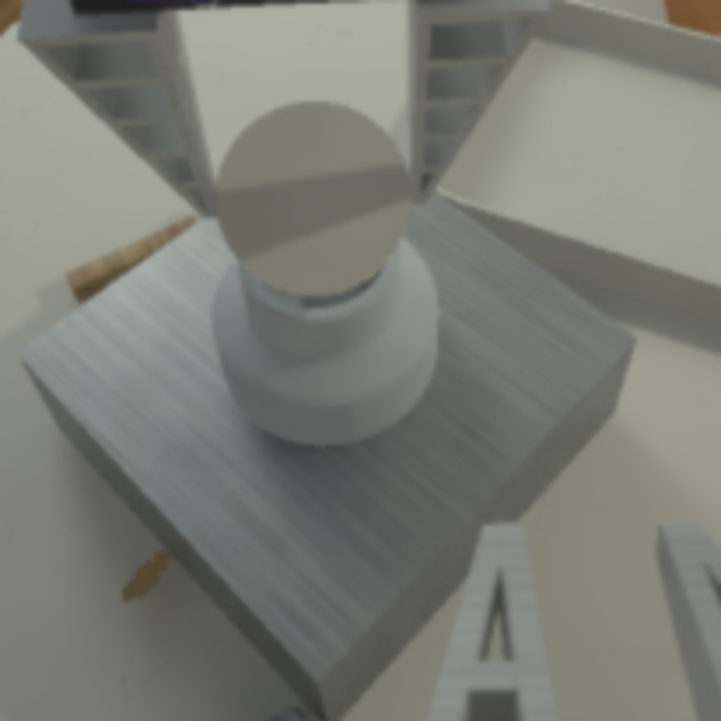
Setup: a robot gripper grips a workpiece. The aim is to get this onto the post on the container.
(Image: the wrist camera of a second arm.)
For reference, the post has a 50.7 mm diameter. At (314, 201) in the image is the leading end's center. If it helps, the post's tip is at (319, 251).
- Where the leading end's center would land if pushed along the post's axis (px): (319, 242)
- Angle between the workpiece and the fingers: 24 deg
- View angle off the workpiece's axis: 9 deg
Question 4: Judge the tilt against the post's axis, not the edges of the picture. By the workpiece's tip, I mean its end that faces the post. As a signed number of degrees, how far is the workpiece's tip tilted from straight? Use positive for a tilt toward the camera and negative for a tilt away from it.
-30°
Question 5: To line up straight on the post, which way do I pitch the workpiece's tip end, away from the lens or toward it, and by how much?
Toward the lens, 30°
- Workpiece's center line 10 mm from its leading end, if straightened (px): (312, 180)
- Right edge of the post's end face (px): (396, 242)
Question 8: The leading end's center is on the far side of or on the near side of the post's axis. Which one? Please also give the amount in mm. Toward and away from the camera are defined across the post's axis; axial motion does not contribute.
4 mm to the far side
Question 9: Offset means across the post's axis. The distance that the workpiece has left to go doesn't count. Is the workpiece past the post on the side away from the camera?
Yes
